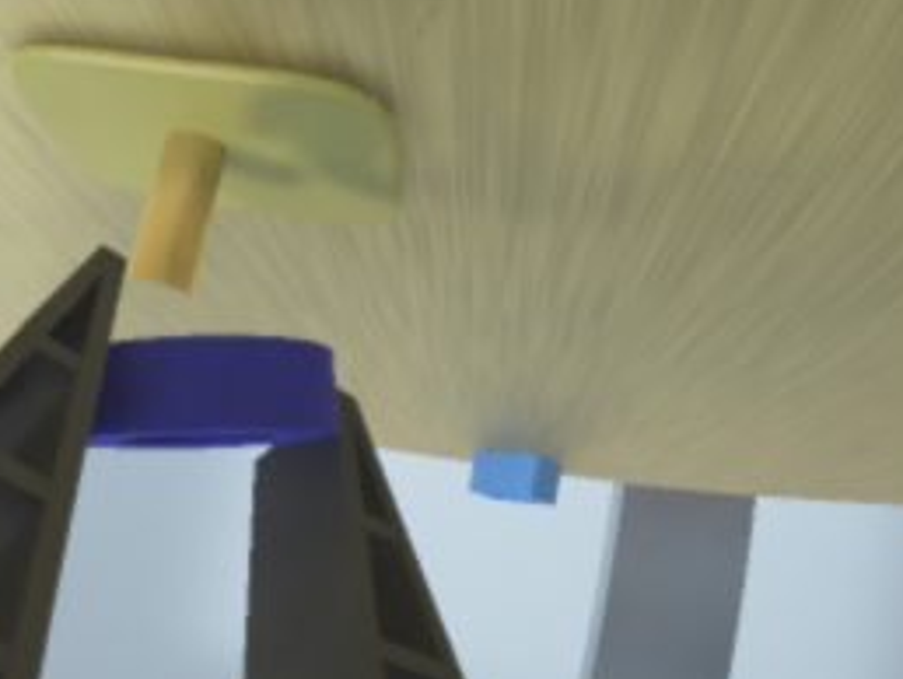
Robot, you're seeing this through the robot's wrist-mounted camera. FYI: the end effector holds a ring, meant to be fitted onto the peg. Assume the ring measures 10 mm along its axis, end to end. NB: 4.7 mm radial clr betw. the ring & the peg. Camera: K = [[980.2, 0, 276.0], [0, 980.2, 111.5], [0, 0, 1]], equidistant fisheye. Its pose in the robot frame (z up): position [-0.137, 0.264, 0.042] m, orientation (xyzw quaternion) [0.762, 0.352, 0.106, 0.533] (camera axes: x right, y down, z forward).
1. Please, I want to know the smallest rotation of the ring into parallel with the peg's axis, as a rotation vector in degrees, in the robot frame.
[9, -13, 0]

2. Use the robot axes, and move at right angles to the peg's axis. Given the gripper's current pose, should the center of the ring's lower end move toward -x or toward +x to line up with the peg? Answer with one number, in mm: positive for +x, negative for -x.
4.1

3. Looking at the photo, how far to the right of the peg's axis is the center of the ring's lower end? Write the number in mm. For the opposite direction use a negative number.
7.0

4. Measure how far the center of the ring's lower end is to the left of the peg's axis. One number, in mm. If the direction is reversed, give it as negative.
-7.0

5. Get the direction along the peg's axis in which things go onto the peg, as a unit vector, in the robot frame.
[0.00, 0.00, -1.00]

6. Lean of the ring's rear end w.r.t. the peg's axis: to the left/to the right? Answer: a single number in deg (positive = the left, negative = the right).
-15

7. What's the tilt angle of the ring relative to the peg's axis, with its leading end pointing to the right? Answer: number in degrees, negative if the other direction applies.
-15

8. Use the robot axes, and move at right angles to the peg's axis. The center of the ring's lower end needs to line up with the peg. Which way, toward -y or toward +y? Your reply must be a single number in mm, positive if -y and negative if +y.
19.1

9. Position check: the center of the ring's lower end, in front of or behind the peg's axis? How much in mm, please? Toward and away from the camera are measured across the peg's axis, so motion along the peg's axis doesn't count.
Unclear from this view: probably between 26.0 mm in front and 16.0 mm in front. I'd look again from closer, or from another side.

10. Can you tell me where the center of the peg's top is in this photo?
(157, 290)

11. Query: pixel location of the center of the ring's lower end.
(197, 358)

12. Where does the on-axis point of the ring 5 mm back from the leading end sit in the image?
(198, 400)

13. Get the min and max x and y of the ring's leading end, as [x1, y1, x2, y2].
[60, 333, 333, 376]

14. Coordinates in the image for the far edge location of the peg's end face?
(156, 297)

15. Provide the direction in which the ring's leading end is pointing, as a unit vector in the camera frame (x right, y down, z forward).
[-0.05, -0.92, 0.39]

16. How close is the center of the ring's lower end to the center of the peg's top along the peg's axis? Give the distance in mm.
10.8 mm

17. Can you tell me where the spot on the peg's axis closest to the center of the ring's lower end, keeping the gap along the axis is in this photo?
(138, 364)

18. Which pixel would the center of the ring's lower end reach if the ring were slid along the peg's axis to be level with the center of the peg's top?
(218, 272)
